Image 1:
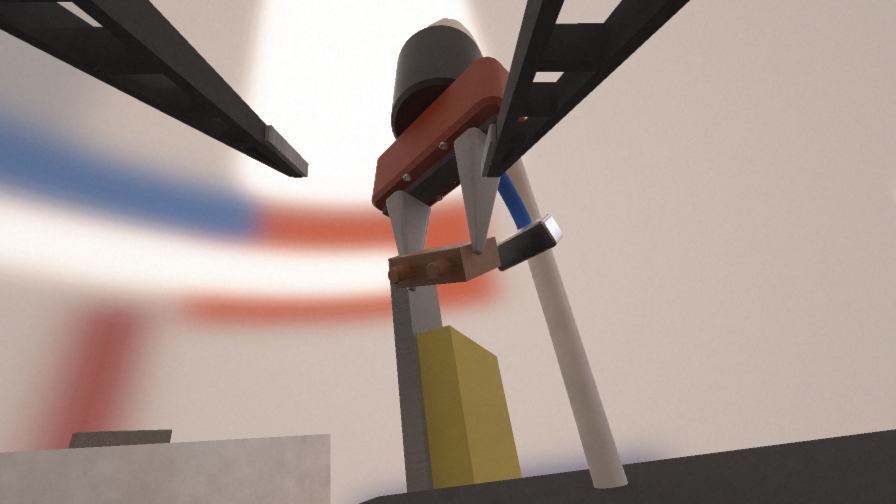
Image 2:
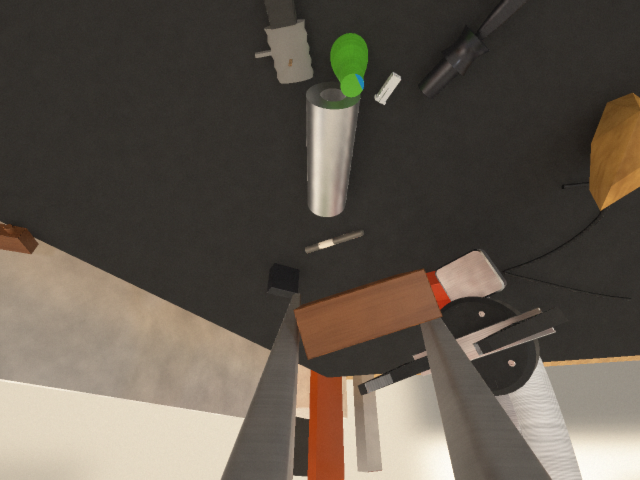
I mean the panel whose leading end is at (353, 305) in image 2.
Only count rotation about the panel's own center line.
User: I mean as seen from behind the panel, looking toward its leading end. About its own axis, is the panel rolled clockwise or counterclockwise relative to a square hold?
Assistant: Counterclockwise
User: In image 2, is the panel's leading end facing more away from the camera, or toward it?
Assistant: Away
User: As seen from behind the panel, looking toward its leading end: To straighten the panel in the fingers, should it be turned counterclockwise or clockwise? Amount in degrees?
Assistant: 18 deg clockwise
